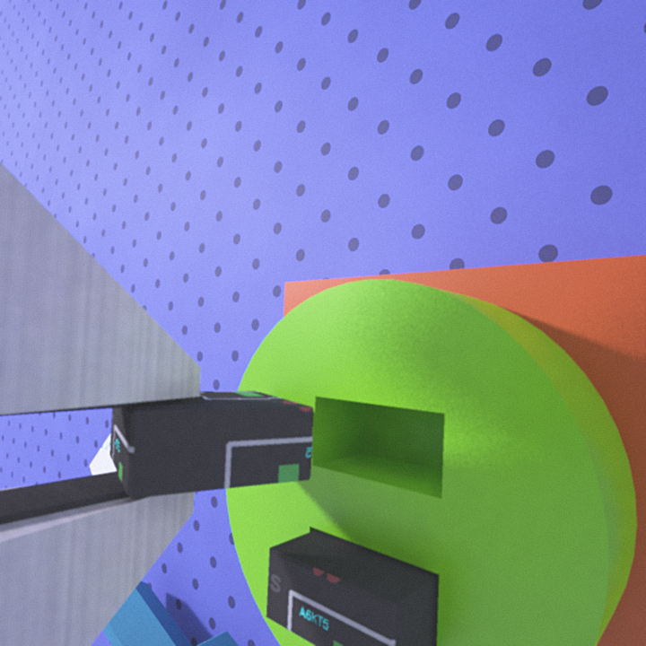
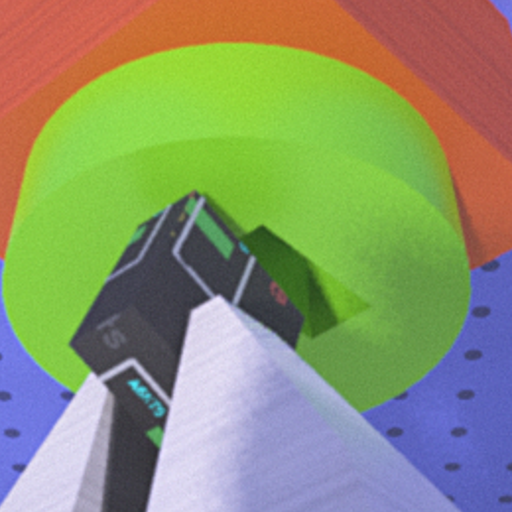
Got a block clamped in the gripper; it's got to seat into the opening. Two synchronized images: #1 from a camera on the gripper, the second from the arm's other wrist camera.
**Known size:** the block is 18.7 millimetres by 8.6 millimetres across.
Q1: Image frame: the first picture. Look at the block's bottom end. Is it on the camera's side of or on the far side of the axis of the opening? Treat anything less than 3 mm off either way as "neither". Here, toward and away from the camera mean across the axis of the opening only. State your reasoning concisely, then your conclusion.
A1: The first picture: leading end at (281, 429), opening at (371, 441)
The second picture: leading end at (222, 269), opening at (287, 284)
Let g be the gap along the axis, d the offset away from the first picture's camera, and s the offset downward in the first picture
s ≈ -3.5 mm
In the first picture it looks 11.6 mm out along the axis: 0.59 g + 0.81 d + 0.04 s = 11.6
In the second picture it looks -1.8 mm out along the axis: 0.79 g - 0.35 d + 0.51 s = -1.8
Solving: g = 4.8 mm, d = 11.0 mm
=> Far side

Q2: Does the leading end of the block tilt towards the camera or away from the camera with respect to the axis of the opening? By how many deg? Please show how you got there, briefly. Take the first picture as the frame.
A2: If it were straight, the block would be seen about 46° from end-on
It's seen about 66° from end-on
Its rear end leans 66 - 46 = 20° away from the camera, so its leading end points towards the camera
=> 20 deg towards
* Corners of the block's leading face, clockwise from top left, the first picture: (257, 390), (315, 406), (312, 479), (255, 447)
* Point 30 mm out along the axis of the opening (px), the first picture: (159, 485)
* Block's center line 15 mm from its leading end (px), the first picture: (168, 435)
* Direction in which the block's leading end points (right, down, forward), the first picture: [0.88, 0.05, 0.47]
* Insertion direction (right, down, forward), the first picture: [0.66, 0.06, 0.75]
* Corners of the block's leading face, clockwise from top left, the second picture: (139, 223), (196, 186), (305, 315), (247, 347)
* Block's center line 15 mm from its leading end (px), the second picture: (181, 361)
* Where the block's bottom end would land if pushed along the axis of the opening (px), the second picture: (223, 234)
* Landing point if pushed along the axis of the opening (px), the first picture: (305, 426)

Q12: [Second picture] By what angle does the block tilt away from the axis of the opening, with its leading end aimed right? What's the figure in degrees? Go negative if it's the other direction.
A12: 14

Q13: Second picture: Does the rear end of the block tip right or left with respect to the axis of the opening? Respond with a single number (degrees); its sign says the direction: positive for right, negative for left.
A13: -14
